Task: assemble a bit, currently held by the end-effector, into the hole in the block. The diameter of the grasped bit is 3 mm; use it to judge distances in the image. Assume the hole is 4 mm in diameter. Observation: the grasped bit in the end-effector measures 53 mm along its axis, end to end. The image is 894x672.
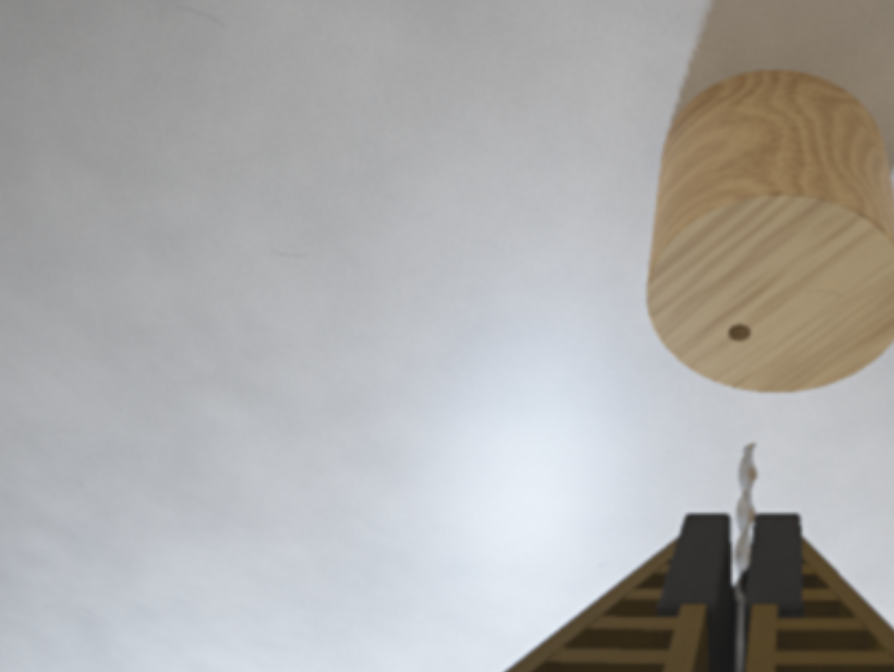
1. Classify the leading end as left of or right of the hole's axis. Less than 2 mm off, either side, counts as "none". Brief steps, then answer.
Leading end at [749, 447], hole at [739, 332]
Gap along the axis ≈ 25.6 mm
Pushed straight in, it lands at [748, 332]
Its miss has a component of 8.6 px right
Scale that way ≈ 5.93 px/mm
Offset = 8.6 / 5.93 = 1.5 mm
Answer: none
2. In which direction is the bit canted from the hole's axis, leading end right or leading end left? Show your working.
Leading end at [749, 447]
30 mm back along its center line: [741, 613]
If it were straight, that would be at [751, 619]
The difference has a component of 9.8 px left
At about 7.54 px/mm, that's 9.8 / 7.54 = 1.3 mm
Its back end leans asin(1.3 / 30) = 2° that way, so its leading end points right
Answer: Right
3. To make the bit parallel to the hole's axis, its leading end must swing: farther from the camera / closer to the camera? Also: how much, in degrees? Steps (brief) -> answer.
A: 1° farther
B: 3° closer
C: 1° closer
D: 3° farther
Leading end at [749, 447]
30 mm back along its center line: [741, 613]
If it were straight, that would be at [751, 619]
The difference has a component of 6.0 px closer to the camera
At about 3.84 px/mm, that's 6.0 / 3.84 = 1.6 mm
Its back end leans asin(1.6 / 30) = 3° that way, so its leading end points farther from the camera
Answer: B
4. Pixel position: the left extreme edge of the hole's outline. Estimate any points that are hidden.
[727, 333]
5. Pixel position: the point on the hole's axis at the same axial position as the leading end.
[739, 448]
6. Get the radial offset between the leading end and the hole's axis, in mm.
1.5 mm
